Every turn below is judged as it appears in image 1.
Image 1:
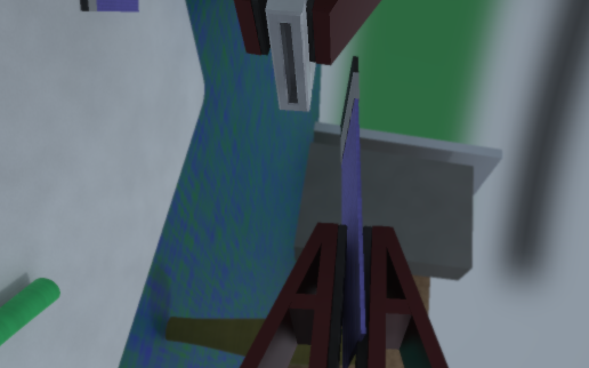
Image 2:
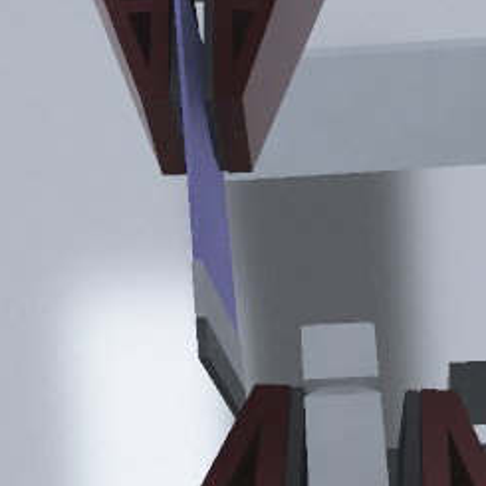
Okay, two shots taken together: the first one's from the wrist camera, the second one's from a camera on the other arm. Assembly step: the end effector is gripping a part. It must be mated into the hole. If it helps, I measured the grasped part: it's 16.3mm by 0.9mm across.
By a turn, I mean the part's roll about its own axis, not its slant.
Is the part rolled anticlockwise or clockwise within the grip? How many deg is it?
7.1° clockwise
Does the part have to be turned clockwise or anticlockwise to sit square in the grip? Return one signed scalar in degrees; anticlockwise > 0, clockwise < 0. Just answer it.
7.1
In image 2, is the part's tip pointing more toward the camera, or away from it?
Toward
